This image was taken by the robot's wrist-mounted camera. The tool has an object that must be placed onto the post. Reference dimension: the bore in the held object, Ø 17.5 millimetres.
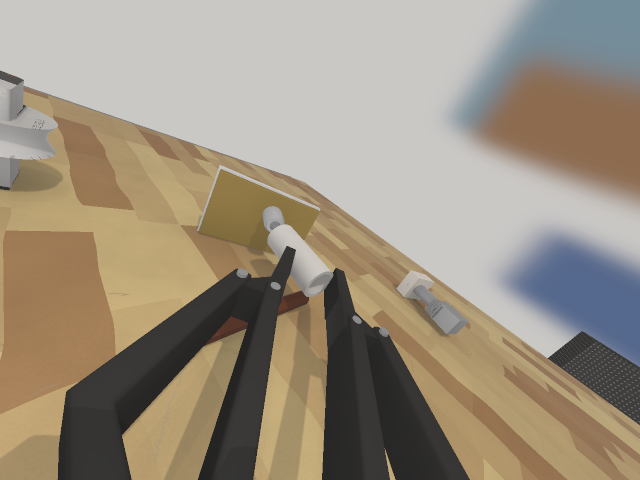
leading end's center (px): (280, 236)
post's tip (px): (275, 226)
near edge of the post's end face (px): (273, 218)
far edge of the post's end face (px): (276, 233)
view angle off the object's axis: 48°
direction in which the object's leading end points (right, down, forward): [-0.57, -0.59, 0.57]
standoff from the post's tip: 11 mm
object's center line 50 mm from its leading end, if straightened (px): (291, 276)
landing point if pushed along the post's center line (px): (278, 230)
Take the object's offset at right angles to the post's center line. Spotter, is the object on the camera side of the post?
No
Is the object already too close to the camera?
No
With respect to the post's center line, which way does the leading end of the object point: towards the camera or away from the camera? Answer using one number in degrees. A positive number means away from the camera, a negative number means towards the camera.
-15
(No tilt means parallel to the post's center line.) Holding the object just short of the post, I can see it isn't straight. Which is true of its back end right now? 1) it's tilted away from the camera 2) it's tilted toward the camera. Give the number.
1
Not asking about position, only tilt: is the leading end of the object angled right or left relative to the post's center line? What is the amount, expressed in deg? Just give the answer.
left, 17°
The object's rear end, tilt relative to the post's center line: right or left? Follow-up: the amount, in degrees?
right, 17°
